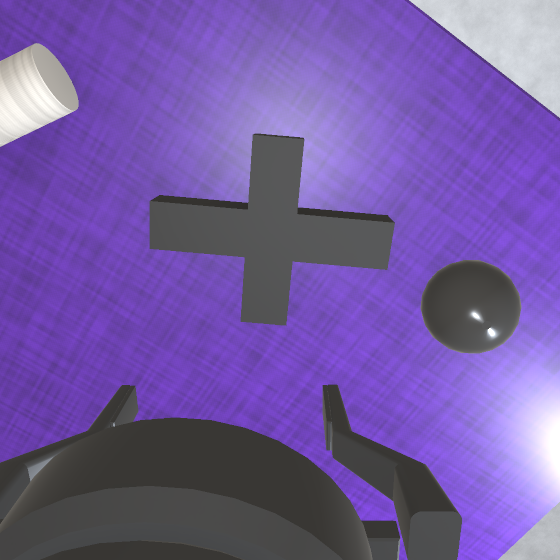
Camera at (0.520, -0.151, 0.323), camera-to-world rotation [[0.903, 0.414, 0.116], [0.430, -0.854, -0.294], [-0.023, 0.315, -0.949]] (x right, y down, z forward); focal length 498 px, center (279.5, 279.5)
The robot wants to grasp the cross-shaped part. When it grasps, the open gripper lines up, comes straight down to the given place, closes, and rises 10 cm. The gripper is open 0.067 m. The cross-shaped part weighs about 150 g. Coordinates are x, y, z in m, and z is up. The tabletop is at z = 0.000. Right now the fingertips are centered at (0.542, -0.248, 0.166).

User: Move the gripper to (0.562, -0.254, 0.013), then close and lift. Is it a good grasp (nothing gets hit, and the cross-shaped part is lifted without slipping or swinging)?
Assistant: Yes.

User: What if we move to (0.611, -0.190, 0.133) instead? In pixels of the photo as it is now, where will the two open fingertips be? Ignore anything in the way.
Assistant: (368, 309) and (534, 308)

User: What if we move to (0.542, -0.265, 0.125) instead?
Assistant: (150, 379) and (299, 378)
